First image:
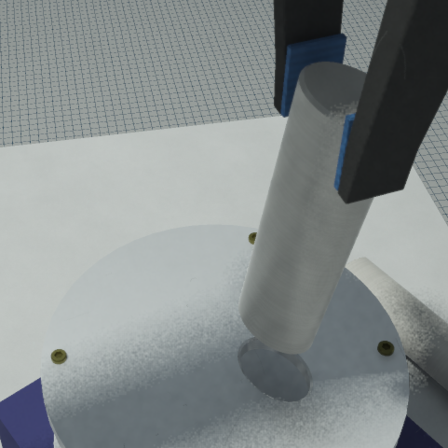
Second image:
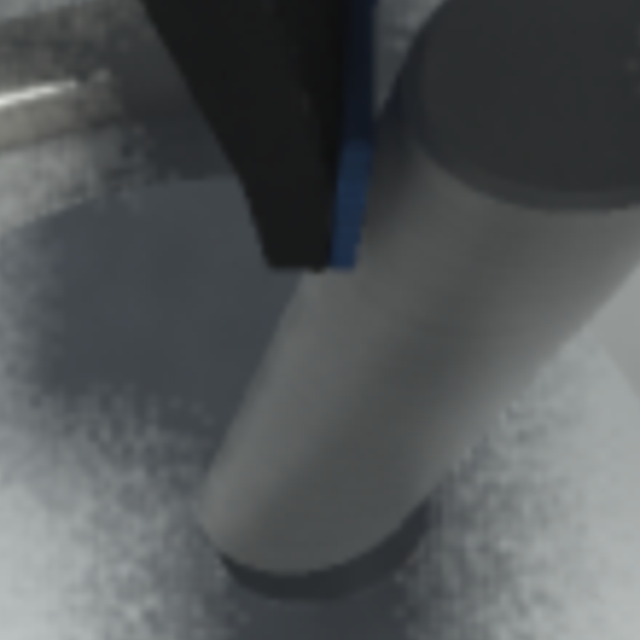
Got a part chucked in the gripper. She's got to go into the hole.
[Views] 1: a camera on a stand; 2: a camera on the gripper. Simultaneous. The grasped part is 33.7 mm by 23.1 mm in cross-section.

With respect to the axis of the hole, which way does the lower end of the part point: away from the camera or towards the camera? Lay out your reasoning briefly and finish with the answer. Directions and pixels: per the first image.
Lower end at [274, 322]
50 mm back along its center line: [300, 247]
If it were straight, that would be at [285, 233]
The difference has a component of 11.2 px towards the camera
At about 2.05 px/mm, that's 11.2 / 2.05 = 5.5 mm
Its upper end leans asin(5.5 / 50) = 6° that way, so its lower end points away from the camera
=> Away
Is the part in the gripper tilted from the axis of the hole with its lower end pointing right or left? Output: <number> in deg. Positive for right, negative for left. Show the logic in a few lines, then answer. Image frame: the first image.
Lower end at [274, 322]
50 mm back along its center line: [300, 247]
If it were straight, that would be at [285, 233]
The difference has a component of 16.0 px right
At about 2.9 px/mm, that's 16.0 / 2.9 = 5.5 mm
Its upper end leans asin(5.5 / 50) = 6° that way, so its lower end points left
=> -6
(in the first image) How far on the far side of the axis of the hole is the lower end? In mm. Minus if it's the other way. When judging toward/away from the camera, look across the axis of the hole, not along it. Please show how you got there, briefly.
The first image: lower end at [274, 322], hole at [274, 368]
The second image: lower end at [311, 489], hole at [324, 525]
Let g be the gap along the axis, d the offset away from the first image's camera, and s the offset to the right in the first image
s ≈ -2.2 mm
In the first image it looks 17.6 mm out along the axis: 0.58 g + 0.81 d = 17.6
In the second image it looks -2.7 mm across the axis (right is positive): -0.93 d + 0.37 s = -2.7
Solving: g = 27.5 mm, d = 2.0 mm
=> 2.0
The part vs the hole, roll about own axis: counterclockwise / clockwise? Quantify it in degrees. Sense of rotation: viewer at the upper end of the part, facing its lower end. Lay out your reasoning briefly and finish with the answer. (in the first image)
Across its lower end, its midline runs from [245, 296] to [305, 348]
Matched to the hole, that would run from [249, 294] to [301, 350]
So it's rolled about 7° counterclockwise
=> Counterclockwise, 7 degrees
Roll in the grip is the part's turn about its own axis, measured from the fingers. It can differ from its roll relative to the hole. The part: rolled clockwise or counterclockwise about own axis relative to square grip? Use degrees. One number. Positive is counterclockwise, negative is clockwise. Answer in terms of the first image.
26
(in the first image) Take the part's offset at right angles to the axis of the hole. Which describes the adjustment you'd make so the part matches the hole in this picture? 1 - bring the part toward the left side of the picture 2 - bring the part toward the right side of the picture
2
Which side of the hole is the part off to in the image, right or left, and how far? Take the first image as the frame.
Left, 2.2 mm
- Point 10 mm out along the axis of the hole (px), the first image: [276, 353]
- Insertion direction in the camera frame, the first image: [0.04, 0.74, 0.67]
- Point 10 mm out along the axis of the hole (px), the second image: [326, 511]
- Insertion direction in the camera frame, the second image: [0.05, 0.38, 0.93]
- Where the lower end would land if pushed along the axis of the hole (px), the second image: [305, 530]
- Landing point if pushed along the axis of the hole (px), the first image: [269, 363]
